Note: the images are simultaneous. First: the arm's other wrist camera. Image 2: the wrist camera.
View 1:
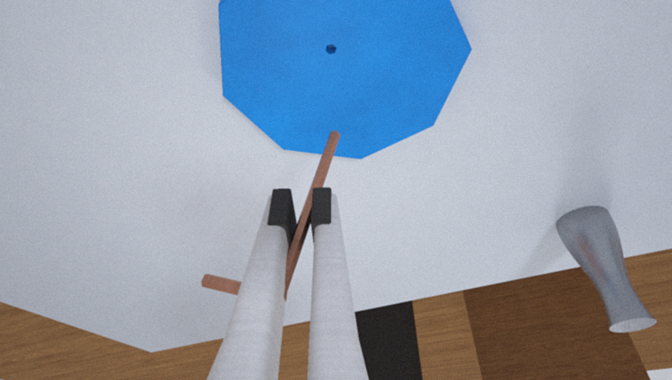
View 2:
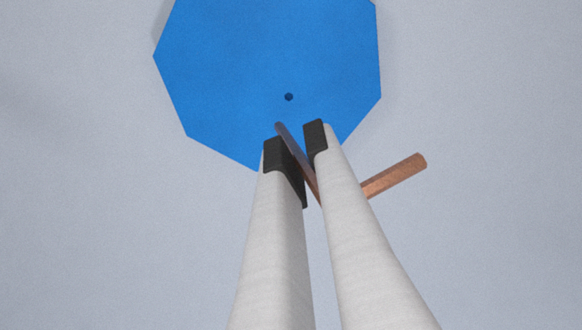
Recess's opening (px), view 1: (331, 49)
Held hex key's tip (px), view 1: (335, 133)
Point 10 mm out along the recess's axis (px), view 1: (330, 62)
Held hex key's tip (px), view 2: (278, 125)
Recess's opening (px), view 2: (288, 96)
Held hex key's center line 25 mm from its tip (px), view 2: (292, 147)
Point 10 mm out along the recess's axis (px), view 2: (288, 104)
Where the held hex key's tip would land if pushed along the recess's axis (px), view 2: (280, 85)
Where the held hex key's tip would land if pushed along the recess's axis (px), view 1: (334, 63)
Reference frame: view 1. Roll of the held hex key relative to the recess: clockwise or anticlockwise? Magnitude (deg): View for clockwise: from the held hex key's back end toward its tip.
9.8 degrees clockwise
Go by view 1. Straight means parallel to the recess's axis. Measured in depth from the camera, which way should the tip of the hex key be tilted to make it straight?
Away from the camera
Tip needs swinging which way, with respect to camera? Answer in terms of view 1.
Away from the camera.
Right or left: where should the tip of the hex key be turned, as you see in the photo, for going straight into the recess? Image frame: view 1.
left
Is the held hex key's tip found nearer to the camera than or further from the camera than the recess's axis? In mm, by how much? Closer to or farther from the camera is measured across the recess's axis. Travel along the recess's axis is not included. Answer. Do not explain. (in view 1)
7.0 mm further
